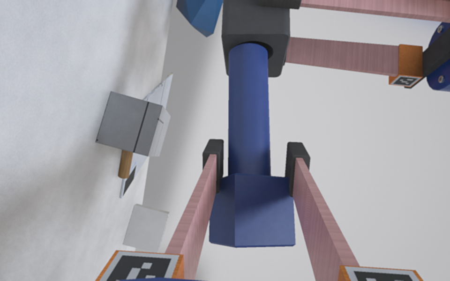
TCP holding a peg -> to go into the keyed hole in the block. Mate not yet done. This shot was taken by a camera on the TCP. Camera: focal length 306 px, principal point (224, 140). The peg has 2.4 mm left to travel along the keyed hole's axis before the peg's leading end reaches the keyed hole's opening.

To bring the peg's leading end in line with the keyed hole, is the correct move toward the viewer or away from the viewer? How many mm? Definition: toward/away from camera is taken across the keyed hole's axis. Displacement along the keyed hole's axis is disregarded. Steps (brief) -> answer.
Leading end at (248, 52), keyed hole at (252, 52)
Gap along the axis ≈ 2.4 mm
Pushed straight in, it lands at (248, 49)
Its miss has a component of 3.4 px toward the viewer
Scale that way ≈ 0.85 px/mm
Offset = 3.4 / 0.85 = 4.0 mm
=> 4.0 mm away
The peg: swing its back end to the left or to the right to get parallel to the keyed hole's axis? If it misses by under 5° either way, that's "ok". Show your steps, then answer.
Leading end at (248, 52)
50 mm back along its center line: (248, 129)
If it were straight, that would be at (246, 130)
The difference has a component of 2.4 px to the right
At about 1.73 px/mm, that's 2.4 / 1.73 = 1.4 mm
Its back end leans asin(1.4 / 50) = 2° that way, so its leading end points to the left
=> ok
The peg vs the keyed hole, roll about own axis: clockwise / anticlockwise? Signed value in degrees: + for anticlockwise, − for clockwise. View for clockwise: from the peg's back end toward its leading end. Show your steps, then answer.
Across its leading end, its midline runs from (232, 48) to (263, 56)
Matched to the keyed hole, that would run from (230, 53) to (265, 52)
So it's rolled about 27° clockwise
=> -27
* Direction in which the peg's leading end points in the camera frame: [0.01, -0.97, 0.26]
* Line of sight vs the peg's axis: 59°
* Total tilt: 2°
